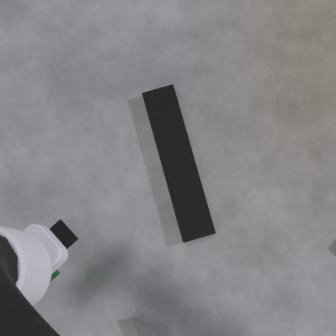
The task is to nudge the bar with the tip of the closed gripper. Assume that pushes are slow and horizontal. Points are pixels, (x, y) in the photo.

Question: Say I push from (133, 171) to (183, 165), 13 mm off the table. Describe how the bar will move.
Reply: It slides, and turns counterclockwise by about 20° (seen from above).
